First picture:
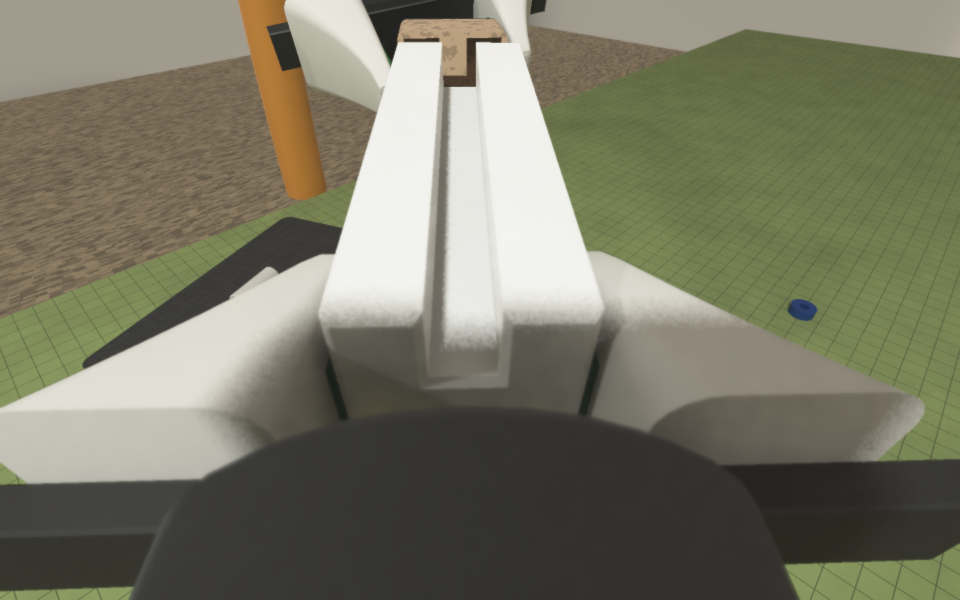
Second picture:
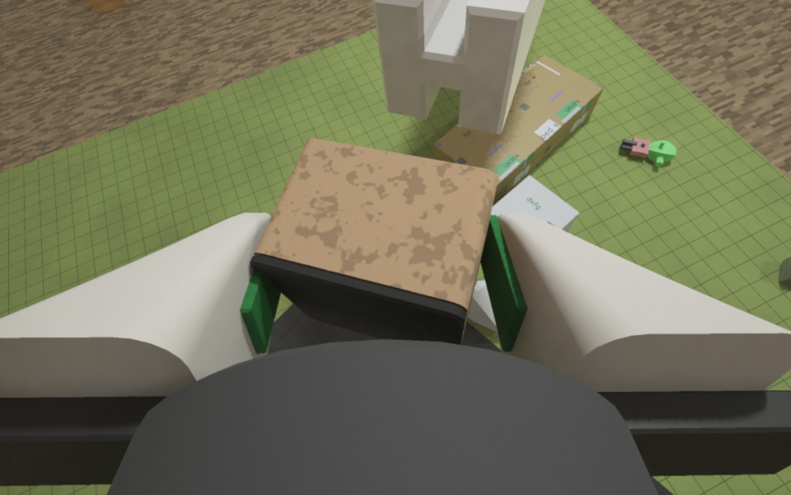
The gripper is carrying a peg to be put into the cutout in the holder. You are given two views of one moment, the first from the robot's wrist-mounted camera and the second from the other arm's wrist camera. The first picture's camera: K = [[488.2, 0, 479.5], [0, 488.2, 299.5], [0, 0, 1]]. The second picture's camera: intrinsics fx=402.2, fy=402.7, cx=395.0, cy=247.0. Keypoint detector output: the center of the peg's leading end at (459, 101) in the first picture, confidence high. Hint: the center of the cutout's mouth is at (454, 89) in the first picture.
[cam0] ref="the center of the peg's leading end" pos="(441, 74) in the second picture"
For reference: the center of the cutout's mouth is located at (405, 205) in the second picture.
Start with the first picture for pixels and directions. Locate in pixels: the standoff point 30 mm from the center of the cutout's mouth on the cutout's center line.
(458, 114)
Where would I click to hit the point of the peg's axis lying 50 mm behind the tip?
(460, 179)
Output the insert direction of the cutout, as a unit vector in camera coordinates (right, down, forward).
[-0.09, -0.61, 0.78]
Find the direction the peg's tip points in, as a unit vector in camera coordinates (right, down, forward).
[-0.04, -0.68, 0.73]
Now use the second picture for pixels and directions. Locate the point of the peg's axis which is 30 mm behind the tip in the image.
(472, 8)
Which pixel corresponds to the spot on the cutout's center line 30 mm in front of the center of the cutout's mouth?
(436, 111)
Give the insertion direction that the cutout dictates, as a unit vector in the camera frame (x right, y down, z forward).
[-0.29, 0.88, -0.37]
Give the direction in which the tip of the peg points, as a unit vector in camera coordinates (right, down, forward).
[-0.35, 0.83, -0.43]
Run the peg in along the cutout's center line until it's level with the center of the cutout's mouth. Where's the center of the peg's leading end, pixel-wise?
(401, 191)
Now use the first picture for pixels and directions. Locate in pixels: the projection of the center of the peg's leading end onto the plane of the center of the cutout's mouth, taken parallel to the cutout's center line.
(454, 73)
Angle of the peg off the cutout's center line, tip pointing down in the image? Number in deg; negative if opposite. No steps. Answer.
-5
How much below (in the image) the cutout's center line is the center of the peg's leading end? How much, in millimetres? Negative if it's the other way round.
-6.0
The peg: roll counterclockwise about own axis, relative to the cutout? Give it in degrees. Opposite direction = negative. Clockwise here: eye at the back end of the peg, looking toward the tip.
0
